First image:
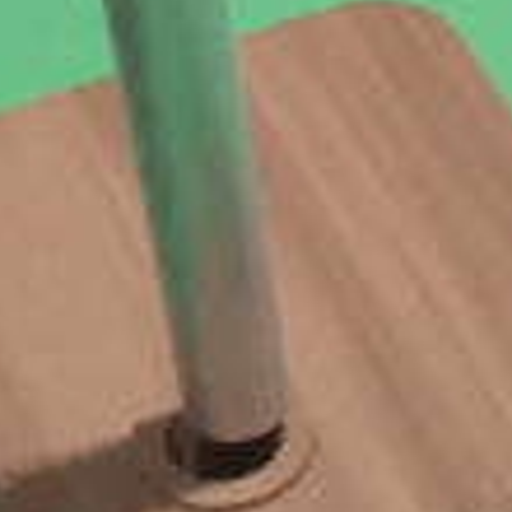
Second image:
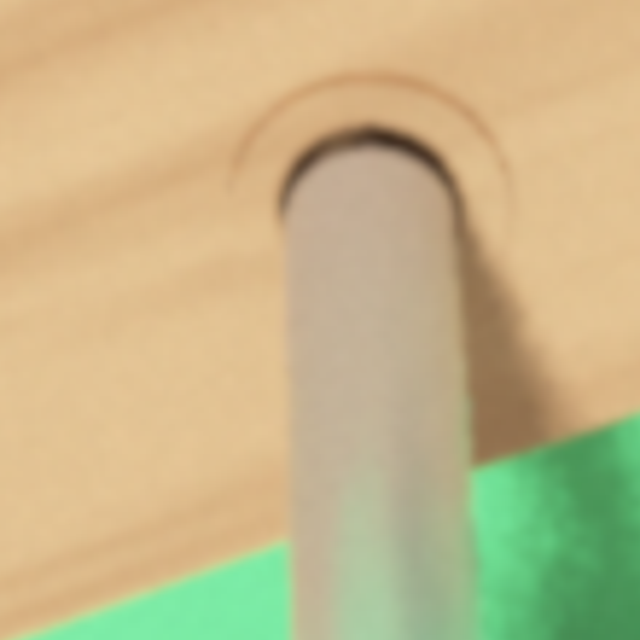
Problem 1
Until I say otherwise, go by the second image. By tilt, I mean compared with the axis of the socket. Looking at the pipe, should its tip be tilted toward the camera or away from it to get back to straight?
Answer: away

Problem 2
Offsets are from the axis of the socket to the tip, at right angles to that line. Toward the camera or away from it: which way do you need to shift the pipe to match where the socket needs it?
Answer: Away

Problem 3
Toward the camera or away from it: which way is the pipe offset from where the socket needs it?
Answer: Toward
